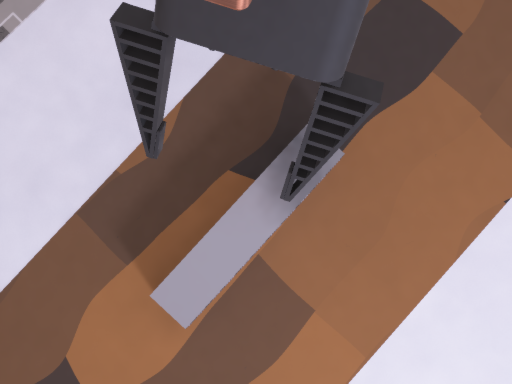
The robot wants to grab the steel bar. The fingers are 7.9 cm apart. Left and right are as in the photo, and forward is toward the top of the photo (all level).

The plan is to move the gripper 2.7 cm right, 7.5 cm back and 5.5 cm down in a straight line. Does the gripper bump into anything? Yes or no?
Yes
